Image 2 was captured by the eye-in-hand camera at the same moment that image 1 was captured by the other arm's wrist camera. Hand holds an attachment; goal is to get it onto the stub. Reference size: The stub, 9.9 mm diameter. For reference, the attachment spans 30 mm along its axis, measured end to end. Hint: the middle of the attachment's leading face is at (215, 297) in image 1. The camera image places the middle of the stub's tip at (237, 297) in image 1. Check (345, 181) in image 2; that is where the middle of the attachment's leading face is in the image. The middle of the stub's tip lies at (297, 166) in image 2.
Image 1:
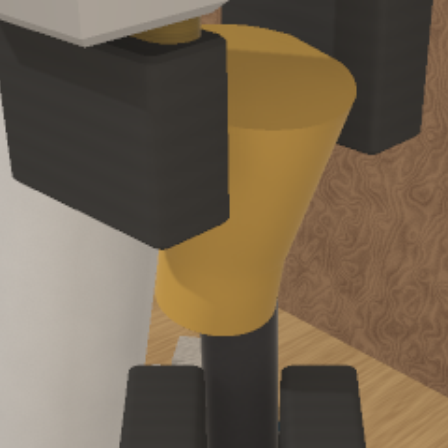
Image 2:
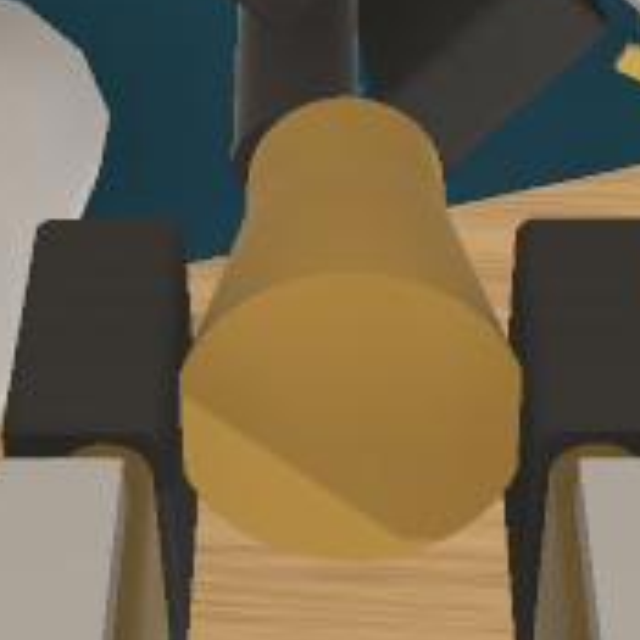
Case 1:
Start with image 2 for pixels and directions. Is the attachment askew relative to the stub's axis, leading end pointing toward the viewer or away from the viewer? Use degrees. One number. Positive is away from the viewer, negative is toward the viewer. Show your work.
Leading end at (345, 181)
20 mm back along its center line: (348, 334)
If it were straight, that would be at (350, 380)
The difference has a component of 41.9 px toward the viewer
At about 10.09 px/mm, that's 41.9 / 10.09 = 4.2 mm
Its back end leans asin(4.2 / 20) = 12° that way, so its leading end points away from the viewer
Answer: 12
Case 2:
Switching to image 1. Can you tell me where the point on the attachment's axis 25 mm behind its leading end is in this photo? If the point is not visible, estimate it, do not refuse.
(242, 113)
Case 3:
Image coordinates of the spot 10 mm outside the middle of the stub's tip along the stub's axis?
(235, 225)
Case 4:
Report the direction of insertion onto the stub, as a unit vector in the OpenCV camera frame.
[0.02, 0.84, 0.55]
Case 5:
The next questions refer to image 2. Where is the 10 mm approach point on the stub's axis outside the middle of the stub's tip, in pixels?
(297, 259)
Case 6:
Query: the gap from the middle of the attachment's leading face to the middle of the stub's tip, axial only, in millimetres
1.6 mm
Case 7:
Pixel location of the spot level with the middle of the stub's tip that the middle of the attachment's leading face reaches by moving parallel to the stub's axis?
(345, 166)
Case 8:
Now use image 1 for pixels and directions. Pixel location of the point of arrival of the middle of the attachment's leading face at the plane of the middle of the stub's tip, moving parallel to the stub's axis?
(216, 308)
